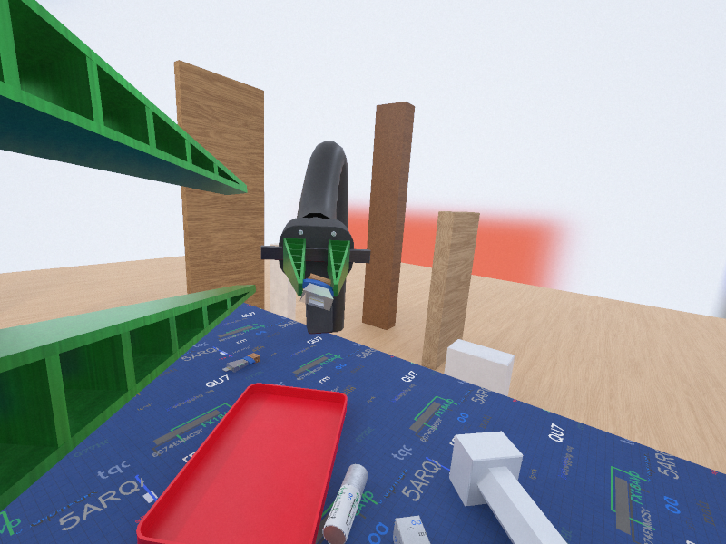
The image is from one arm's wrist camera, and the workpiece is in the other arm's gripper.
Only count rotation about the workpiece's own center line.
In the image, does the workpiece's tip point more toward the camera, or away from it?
toward
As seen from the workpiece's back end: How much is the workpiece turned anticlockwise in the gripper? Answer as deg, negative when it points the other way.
+17
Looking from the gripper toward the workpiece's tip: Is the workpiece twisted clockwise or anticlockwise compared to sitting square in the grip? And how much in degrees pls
17 deg anticlockwise
